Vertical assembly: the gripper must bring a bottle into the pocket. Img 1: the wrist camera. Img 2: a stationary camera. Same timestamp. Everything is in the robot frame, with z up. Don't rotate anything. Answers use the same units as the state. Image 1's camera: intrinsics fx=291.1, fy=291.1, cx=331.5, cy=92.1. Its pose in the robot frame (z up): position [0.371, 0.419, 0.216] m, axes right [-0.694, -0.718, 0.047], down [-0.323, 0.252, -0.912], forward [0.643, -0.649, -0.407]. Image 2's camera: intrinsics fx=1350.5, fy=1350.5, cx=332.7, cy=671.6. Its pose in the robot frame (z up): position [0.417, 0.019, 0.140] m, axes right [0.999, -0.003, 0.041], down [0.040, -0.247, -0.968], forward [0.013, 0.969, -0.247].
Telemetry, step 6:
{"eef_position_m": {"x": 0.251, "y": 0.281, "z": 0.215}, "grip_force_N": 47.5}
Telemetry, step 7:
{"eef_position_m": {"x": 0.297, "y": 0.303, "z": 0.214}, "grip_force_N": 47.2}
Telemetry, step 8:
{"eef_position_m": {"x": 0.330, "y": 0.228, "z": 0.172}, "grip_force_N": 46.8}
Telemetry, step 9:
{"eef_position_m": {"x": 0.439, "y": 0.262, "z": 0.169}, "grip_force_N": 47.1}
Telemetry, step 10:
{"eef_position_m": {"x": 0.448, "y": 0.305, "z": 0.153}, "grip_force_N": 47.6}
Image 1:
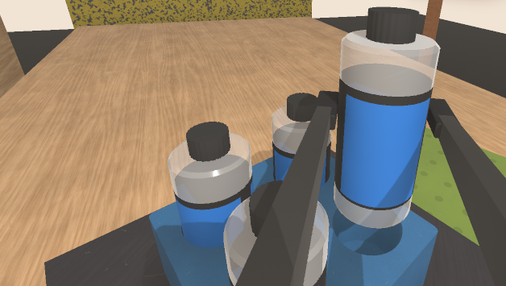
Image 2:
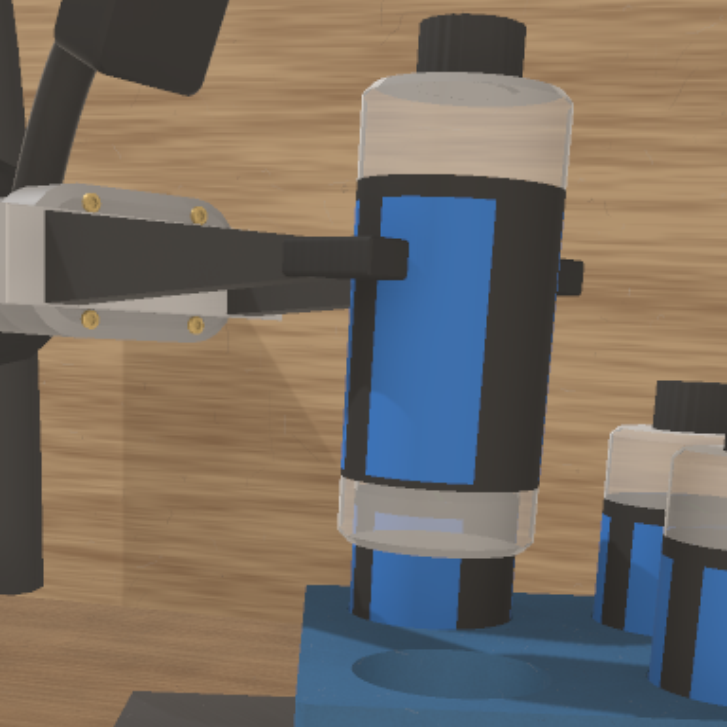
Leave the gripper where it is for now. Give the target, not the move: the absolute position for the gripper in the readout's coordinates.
{"x": 0.448, "y": 0.305, "z": 0.153}
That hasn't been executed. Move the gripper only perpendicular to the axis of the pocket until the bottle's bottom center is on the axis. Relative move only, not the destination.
{"x": 0.005, "y": -0.006, "z": 0.000}
